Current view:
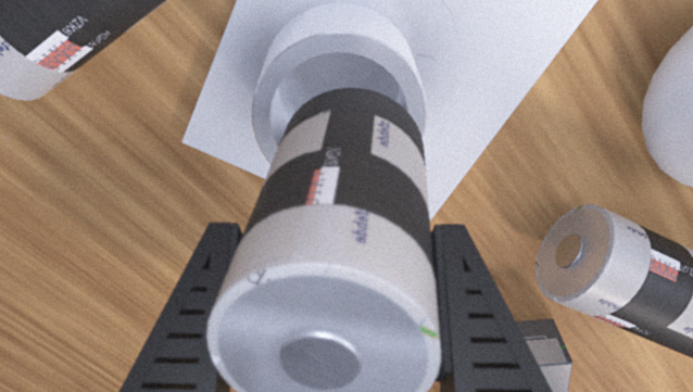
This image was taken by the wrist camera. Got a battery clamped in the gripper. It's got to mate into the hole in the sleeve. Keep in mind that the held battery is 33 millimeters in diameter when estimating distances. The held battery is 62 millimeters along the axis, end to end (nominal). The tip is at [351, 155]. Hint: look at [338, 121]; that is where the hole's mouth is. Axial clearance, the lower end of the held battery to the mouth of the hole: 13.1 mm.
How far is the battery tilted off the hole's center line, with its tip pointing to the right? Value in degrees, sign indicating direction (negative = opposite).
+5
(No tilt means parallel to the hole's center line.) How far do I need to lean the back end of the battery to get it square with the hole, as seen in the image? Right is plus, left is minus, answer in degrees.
5°
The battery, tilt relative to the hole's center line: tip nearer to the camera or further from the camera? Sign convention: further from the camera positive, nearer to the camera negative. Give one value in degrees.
0
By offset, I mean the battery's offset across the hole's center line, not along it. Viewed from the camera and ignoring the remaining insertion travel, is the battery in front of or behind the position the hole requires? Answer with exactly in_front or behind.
behind
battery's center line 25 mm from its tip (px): [342, 215]
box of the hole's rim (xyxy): [270, 52, 407, 180]
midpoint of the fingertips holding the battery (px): [335, 234]
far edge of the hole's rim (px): [340, 180]
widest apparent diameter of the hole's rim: 138 px
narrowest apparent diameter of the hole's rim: 128 px
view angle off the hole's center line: 24 degrees
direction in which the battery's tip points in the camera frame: [0.12, -0.57, 0.81]
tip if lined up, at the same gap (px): [338, 145]
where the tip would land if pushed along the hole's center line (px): [350, 131]
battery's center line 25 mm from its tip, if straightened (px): [354, 216]
